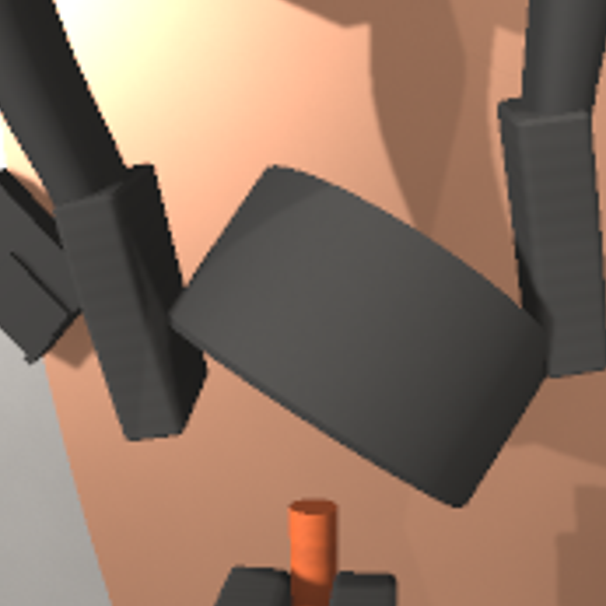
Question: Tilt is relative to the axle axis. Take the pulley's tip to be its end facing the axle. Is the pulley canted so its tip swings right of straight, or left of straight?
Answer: Left

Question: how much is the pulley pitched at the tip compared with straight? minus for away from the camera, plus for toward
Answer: +10°

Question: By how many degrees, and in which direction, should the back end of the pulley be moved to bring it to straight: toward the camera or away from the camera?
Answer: 10°, toward the camera
